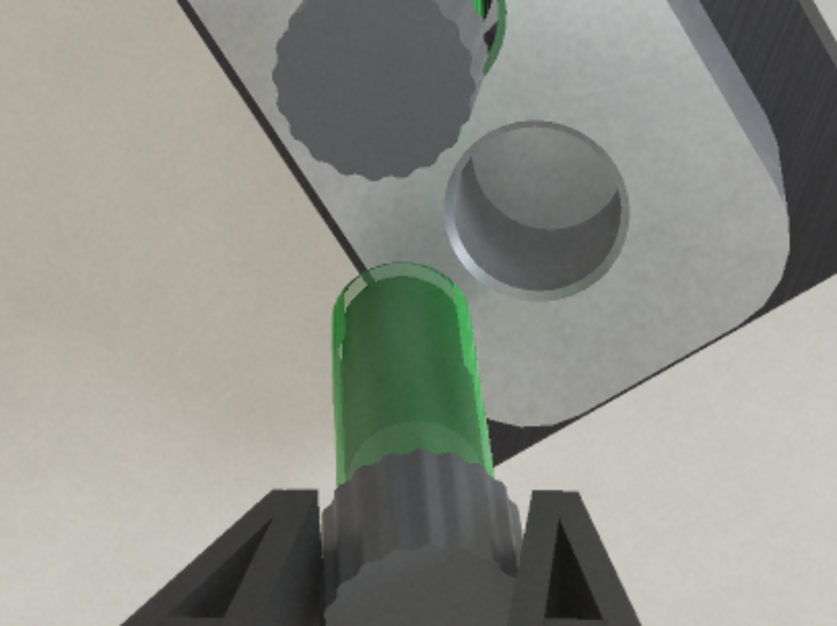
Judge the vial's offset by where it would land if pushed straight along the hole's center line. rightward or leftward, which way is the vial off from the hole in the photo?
leftward
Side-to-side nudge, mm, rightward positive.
8.4 mm
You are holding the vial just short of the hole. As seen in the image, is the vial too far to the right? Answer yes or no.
No
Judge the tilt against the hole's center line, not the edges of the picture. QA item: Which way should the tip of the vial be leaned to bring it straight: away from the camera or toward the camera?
The tip should be leaned 7° away from the camera.
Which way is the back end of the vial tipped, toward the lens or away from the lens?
Away from the lens
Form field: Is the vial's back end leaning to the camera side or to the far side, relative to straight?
The back end leans 7° to the far side.
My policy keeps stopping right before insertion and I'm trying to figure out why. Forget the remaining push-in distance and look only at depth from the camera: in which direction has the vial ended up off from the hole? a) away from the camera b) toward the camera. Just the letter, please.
a
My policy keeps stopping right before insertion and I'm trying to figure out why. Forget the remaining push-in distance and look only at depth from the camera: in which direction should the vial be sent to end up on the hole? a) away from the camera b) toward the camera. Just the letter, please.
b
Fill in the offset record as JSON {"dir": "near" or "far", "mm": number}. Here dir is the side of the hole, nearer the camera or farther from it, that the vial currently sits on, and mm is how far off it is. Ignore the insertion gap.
{"dir": "far", "mm": 10.1}
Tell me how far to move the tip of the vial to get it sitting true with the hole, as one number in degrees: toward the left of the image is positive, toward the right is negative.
-10°
